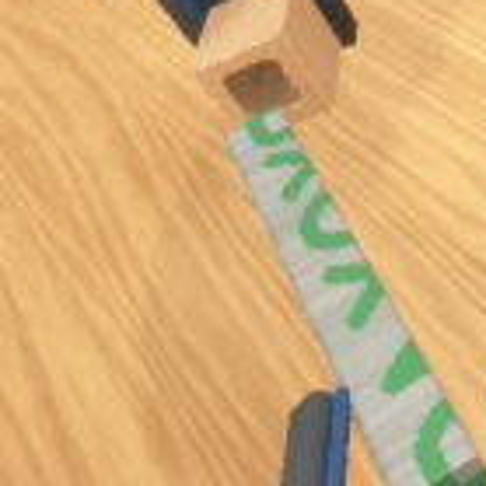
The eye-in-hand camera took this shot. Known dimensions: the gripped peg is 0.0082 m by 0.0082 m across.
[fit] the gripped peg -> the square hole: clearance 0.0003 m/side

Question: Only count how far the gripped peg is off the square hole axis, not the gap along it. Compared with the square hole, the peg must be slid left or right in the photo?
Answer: Left
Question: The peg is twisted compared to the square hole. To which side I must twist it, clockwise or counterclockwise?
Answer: Counterclockwise
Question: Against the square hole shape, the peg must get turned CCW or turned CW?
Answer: CCW
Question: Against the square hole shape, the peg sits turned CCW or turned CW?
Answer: CW
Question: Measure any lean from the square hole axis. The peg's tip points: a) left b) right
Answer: a
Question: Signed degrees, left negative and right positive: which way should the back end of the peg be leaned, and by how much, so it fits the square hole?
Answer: -22°
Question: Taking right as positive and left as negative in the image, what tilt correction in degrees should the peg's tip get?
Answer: 22°
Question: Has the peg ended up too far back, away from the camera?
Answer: No
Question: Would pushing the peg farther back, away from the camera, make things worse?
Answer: No
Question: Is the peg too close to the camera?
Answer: Yes.
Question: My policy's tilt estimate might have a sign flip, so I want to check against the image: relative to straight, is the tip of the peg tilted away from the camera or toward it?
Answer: The tip is tilted away from the camera.
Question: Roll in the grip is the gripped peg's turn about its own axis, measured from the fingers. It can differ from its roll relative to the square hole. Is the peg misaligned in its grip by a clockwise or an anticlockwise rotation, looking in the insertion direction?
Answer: Anticlockwise
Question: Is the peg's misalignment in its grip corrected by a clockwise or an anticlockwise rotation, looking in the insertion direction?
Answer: Clockwise
